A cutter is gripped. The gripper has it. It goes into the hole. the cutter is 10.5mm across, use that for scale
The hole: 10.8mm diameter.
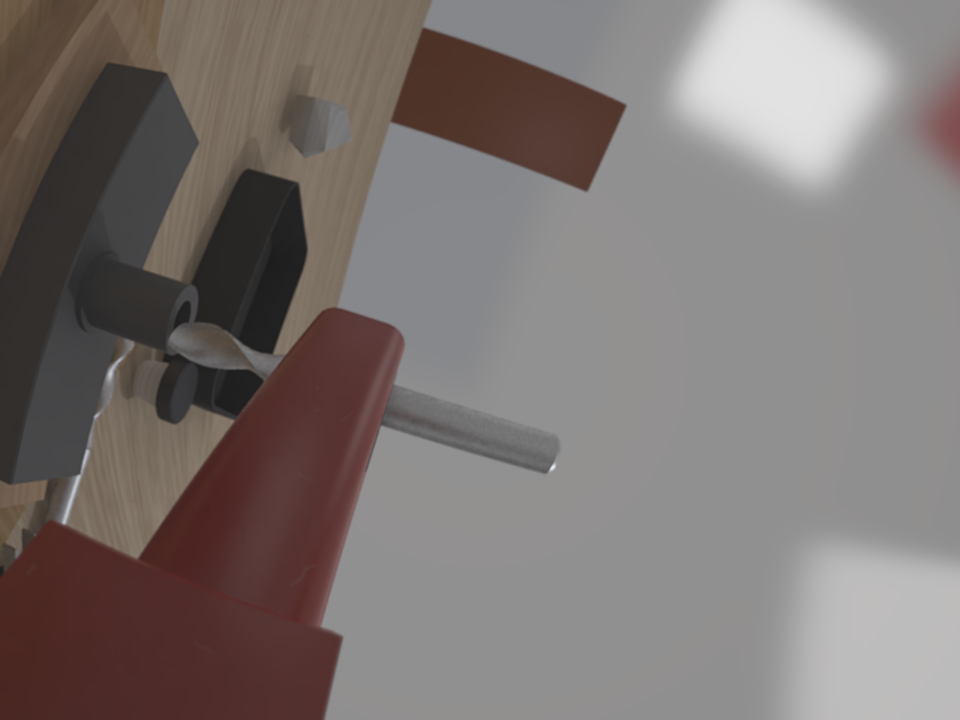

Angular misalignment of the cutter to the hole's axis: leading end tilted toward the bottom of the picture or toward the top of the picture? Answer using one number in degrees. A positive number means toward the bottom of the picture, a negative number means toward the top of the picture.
-1

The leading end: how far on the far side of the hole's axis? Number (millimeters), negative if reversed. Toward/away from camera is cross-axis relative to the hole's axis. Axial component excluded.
-6.2

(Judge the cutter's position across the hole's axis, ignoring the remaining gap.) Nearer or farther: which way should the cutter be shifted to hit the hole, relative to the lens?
Farther

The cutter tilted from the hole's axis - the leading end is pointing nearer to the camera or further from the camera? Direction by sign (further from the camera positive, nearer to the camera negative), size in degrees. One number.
3

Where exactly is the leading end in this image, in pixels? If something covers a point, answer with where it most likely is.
[178, 334]

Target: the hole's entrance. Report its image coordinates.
[182, 320]

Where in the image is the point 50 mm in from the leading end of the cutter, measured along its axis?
[360, 396]

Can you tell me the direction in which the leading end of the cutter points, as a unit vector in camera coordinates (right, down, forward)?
[-0.94, -0.31, -0.13]

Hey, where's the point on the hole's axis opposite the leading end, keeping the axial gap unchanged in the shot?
[190, 322]

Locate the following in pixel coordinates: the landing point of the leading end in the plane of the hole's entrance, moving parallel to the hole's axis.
[170, 331]
